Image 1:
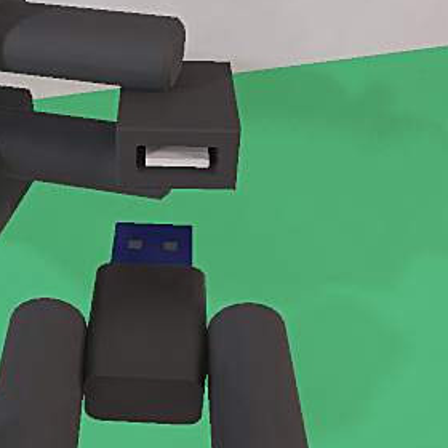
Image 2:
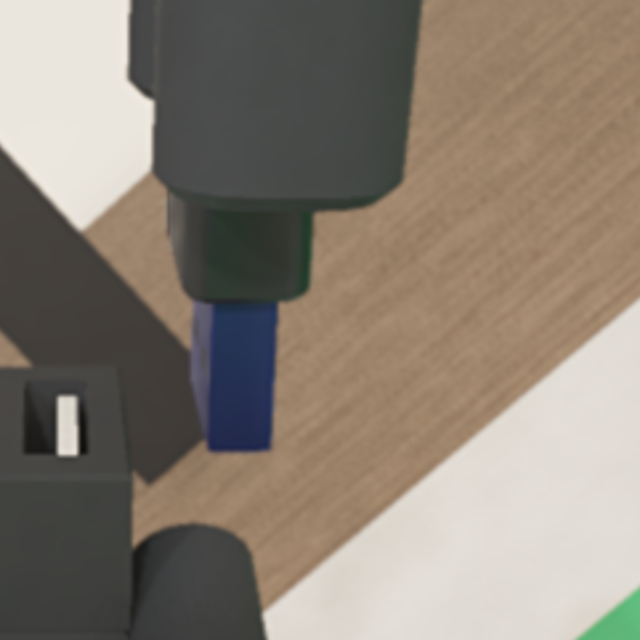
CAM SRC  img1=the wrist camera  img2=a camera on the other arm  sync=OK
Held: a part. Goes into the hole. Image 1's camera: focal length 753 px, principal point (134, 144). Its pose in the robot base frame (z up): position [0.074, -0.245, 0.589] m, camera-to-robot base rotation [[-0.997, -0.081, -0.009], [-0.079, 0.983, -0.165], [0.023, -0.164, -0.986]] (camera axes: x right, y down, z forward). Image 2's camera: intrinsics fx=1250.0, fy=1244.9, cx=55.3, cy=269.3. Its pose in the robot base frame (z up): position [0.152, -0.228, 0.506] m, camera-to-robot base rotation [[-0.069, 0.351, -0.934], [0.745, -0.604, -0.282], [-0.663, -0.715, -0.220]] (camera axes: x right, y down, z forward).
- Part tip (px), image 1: (153, 234)
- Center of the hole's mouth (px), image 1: (177, 160)
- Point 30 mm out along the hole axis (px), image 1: (180, 301)
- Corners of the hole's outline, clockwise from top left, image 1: (135, 145), (219, 147), (217, 175), (135, 173)
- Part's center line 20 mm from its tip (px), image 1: (148, 325)
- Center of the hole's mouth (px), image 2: (55, 415)
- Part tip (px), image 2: (229, 413)
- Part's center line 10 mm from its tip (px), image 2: (233, 288)
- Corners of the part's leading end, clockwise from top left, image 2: (190, 376), (248, 375), (273, 454), (207, 455)
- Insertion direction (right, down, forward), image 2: [0.00, 0.94, 0.35]
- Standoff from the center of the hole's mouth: 1.8 mm
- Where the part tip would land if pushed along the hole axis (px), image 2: (228, 435)
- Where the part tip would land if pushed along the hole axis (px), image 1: (154, 226)
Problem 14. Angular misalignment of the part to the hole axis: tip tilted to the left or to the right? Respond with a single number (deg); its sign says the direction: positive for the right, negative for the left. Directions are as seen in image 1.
1.5
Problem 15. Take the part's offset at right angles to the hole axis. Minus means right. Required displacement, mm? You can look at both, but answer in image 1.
-3.6 mm
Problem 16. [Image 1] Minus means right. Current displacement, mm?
3.6 mm
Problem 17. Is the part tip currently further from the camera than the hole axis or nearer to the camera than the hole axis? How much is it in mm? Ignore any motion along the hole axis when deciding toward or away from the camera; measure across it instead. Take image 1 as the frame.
12.7 mm further
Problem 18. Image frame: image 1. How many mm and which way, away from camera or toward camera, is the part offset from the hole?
12.7 mm away from the camera.
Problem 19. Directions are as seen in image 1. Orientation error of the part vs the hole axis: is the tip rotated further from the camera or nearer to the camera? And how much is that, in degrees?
1.4° further
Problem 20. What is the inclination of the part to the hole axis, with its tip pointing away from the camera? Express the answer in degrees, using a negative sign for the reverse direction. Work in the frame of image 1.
1.4
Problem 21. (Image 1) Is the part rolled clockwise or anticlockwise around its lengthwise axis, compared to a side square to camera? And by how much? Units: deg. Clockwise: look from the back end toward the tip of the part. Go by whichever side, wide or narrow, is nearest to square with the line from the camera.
1.8° anticlockwise
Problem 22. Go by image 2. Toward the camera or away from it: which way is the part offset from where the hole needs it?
Toward
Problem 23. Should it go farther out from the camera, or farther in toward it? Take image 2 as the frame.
Farther out from the camera, 2.3 mm.
